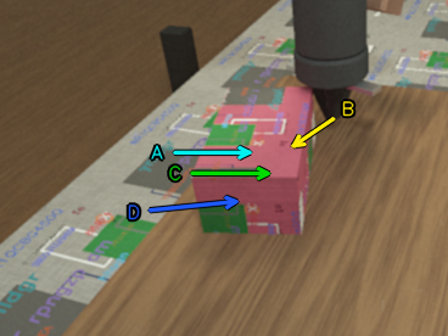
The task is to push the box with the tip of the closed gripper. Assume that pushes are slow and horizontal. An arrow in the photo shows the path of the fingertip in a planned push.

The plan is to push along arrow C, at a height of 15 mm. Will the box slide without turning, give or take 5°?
No.
